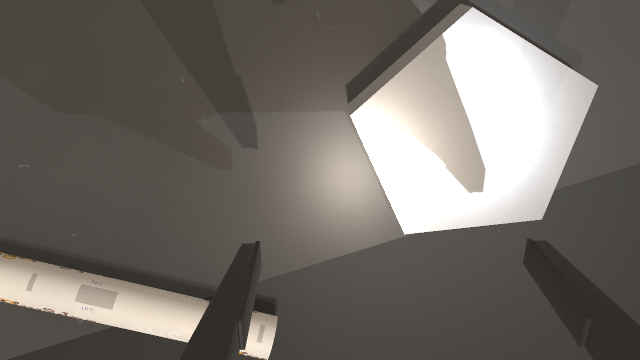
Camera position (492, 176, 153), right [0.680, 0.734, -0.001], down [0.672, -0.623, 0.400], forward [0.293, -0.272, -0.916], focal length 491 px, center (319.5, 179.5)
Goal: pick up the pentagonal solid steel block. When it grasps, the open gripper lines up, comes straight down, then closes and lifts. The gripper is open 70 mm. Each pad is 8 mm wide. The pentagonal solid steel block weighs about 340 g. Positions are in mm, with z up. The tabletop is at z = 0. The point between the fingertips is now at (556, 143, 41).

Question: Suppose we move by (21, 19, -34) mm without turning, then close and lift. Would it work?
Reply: Yes

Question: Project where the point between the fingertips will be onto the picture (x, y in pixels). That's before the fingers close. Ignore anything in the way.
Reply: (463, 204)
